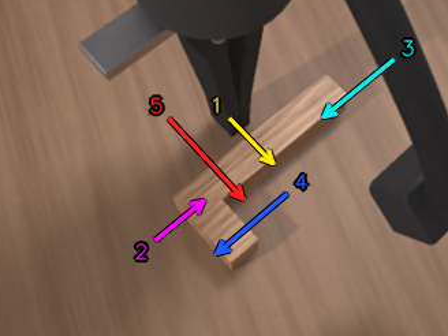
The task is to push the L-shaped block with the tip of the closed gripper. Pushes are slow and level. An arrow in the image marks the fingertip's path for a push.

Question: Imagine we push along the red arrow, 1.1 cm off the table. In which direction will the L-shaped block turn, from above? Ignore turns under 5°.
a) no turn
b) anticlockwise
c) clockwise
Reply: b
